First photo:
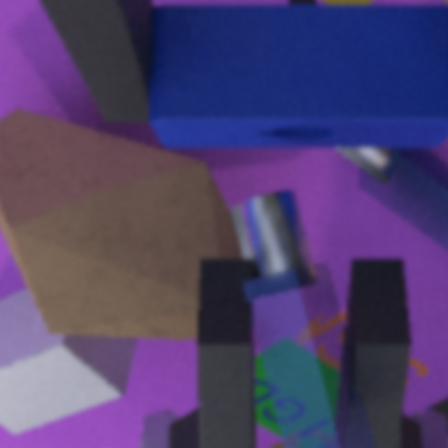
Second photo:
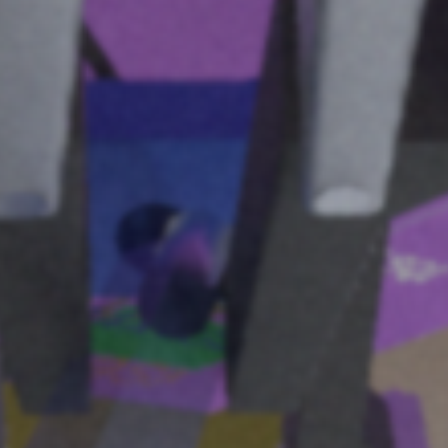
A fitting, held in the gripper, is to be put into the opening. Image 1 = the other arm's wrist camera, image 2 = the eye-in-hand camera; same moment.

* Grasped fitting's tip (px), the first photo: (266, 197)
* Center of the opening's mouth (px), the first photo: (302, 133)
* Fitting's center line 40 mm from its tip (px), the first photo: (326, 428)
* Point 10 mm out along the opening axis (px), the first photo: (302, 193)
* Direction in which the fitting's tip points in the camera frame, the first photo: [-0.25, -0.97, 0.02]
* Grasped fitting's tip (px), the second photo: (200, 242)
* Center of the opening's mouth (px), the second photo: (153, 238)
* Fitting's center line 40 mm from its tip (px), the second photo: (127, 417)
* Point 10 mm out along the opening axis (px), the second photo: (155, 276)
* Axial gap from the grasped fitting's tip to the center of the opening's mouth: 10 mm
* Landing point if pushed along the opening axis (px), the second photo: (197, 205)
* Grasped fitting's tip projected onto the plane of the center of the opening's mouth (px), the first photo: (266, 138)

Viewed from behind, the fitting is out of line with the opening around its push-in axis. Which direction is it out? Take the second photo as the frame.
Counterclockwise

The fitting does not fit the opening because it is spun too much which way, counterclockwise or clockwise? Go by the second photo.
counterclockwise

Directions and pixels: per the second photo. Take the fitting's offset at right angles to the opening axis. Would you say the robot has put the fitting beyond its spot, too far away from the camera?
No

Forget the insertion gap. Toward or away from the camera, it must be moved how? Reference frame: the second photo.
Away from the camera

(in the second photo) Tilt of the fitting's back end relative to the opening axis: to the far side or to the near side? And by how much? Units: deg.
Near side, 2.0°

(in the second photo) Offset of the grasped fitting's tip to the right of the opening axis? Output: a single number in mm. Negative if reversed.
6

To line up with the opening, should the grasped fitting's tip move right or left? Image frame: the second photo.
Left

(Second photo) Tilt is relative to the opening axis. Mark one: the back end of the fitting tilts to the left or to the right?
left

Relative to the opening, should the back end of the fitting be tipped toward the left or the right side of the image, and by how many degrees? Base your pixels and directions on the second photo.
Toward the right side, 14.3 degrees

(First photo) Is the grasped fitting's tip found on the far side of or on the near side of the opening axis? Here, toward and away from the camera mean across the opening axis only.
Far side

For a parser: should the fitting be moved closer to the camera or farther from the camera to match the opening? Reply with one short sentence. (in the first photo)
It should be moved closer to the camera.
